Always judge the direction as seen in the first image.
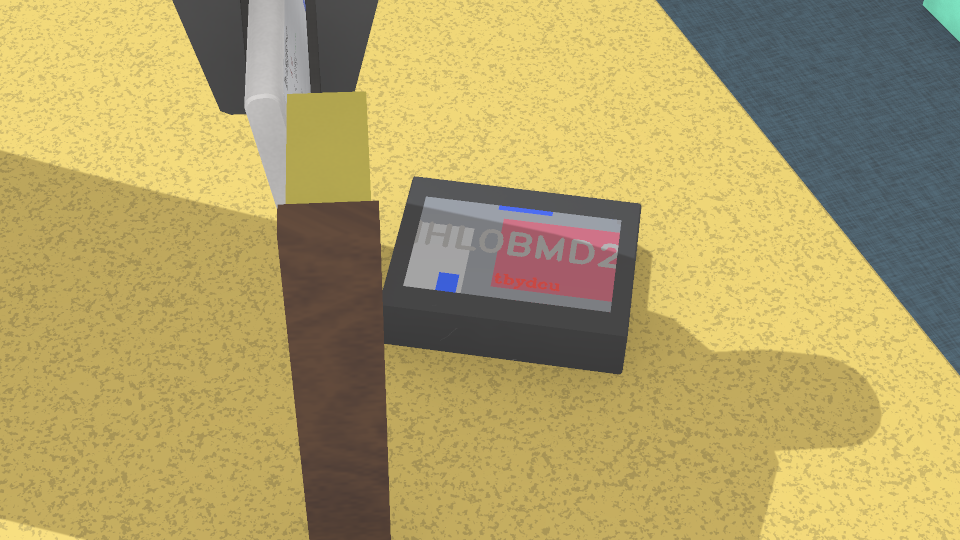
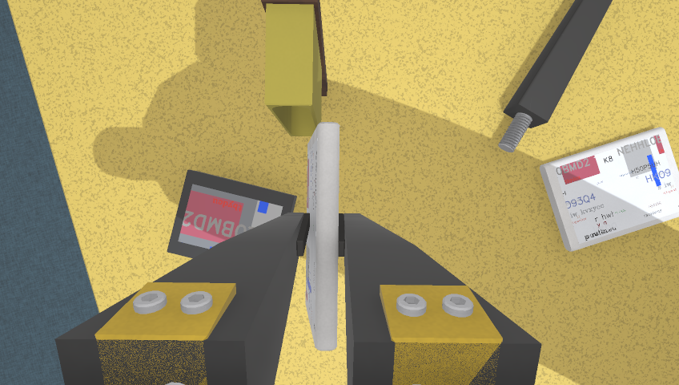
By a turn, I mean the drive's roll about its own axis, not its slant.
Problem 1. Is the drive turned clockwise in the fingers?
No
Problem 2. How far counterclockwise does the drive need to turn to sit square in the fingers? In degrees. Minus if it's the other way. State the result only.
-9
